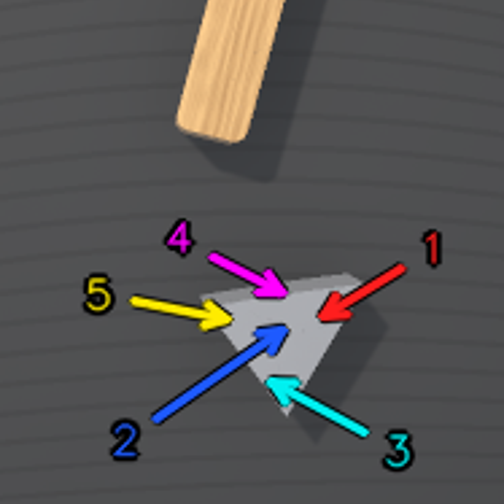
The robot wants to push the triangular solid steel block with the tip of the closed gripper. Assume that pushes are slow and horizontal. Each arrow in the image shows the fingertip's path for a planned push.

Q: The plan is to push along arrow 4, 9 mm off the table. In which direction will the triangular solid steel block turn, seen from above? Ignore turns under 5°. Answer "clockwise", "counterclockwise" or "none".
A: clockwise
